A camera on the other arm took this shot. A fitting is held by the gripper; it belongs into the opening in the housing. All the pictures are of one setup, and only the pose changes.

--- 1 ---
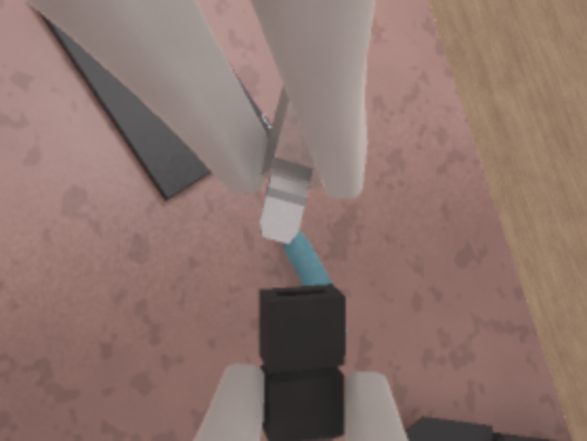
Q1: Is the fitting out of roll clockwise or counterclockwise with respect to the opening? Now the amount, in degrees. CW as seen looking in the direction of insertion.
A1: 0 degrees
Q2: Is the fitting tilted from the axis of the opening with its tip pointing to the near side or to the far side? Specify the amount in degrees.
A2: near side, 17 degrees
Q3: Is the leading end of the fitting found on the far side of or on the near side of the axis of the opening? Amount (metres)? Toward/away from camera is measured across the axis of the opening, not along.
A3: far side, 0.0057 m
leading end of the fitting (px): (275, 240)
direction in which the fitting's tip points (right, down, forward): [-0.24, 0.96, -0.14]
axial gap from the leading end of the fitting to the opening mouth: 0.0069 m

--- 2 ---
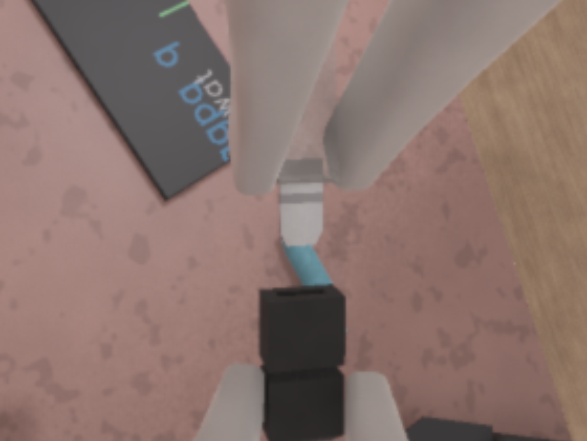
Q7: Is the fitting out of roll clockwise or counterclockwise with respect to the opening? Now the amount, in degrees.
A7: 0 degrees
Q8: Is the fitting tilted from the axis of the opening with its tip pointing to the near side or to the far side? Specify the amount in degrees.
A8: 0 degrees
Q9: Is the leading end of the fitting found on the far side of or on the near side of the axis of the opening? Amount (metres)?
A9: near side, 0.0004 m
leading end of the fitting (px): (300, 244)
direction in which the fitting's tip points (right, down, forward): [0.01, 0.99, 0.13]
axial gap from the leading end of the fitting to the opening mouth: 0.0076 m

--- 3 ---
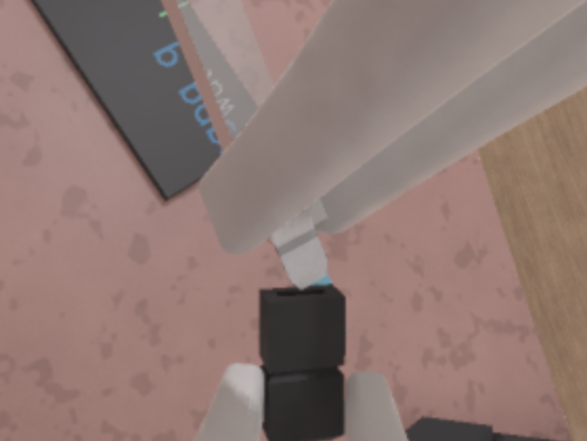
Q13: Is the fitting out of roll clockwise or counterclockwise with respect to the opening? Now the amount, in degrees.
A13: counterclockwise, 7 degrees
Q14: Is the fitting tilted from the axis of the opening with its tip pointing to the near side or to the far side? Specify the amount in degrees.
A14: far side, 11 degrees
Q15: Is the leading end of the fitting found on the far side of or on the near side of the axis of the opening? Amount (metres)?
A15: near side, 0.0003 m
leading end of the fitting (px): (312, 282)
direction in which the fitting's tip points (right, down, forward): [0.36, 0.89, 0.28]
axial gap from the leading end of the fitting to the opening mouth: 0.0018 m

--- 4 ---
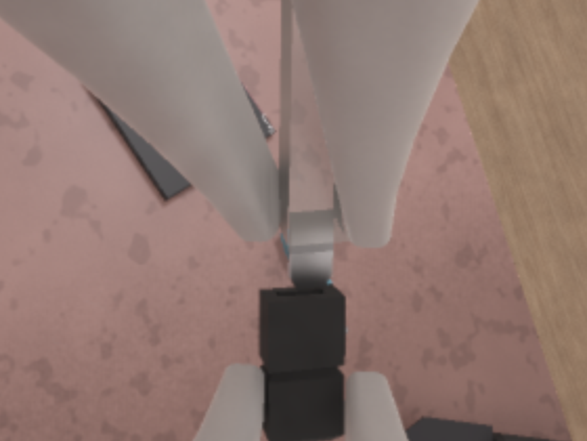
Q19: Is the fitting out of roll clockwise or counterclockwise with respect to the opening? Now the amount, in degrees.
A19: clockwise, 3 degrees
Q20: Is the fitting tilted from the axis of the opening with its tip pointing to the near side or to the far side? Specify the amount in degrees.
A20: far side, 16 degrees
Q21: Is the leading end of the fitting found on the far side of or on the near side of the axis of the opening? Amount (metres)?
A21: far side, 0.0017 m
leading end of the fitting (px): (310, 287)
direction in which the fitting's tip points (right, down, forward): [0.01, 0.92, 0.40]
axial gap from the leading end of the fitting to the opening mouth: 0.0004 m
